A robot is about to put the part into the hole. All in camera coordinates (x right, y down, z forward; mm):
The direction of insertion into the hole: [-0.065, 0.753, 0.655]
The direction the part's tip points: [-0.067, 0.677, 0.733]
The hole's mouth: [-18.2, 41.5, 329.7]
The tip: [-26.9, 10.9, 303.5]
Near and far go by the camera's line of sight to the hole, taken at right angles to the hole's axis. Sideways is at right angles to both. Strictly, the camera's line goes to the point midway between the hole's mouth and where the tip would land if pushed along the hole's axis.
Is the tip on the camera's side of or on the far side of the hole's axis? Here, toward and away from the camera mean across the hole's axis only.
far side

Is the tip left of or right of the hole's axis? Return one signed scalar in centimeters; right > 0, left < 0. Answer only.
-1.13

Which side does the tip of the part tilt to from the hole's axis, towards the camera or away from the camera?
away
